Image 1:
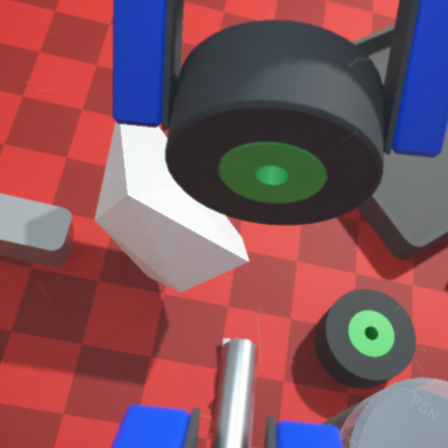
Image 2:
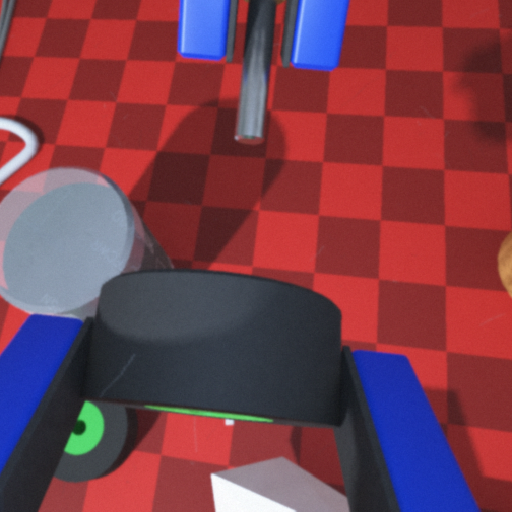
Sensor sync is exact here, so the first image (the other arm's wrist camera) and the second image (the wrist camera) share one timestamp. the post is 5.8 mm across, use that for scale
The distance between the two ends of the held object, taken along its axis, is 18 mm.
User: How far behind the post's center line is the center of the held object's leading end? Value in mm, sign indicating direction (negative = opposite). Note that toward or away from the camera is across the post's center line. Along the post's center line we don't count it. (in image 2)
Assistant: -11
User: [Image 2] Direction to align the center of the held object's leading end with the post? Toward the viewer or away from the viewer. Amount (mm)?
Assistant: Away, 11 mm
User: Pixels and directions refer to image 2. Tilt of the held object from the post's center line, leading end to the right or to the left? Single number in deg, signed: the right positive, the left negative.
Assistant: 0
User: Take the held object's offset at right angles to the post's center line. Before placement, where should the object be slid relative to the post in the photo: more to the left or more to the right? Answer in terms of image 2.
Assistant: It should be slid more to the right.
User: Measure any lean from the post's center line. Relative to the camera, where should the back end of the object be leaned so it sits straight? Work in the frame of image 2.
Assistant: Away from the camera
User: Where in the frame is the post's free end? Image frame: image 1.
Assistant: (240, 346)
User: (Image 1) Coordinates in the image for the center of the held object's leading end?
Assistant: (272, 175)
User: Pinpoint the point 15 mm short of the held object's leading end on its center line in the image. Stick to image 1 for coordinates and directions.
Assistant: (278, 110)
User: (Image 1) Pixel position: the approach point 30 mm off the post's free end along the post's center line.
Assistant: (254, 218)
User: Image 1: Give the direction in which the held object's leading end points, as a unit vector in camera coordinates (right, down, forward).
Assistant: [-0.10, 0.90, -0.42]
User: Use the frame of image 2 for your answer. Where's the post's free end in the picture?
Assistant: (249, 141)
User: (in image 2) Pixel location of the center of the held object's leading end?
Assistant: (220, 301)
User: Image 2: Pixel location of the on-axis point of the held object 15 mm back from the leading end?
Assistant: (210, 395)
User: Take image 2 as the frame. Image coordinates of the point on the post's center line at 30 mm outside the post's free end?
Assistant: (233, 296)
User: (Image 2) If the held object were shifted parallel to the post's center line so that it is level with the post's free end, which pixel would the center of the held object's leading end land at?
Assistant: (238, 126)
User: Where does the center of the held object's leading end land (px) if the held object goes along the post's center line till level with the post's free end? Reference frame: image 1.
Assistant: (261, 307)
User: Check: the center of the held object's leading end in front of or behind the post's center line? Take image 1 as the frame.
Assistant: In front
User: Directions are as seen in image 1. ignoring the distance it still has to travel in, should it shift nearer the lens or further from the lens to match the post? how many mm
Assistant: further from the lens, 11 mm
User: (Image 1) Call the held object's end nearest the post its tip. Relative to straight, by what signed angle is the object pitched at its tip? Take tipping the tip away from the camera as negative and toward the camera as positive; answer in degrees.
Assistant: -17°
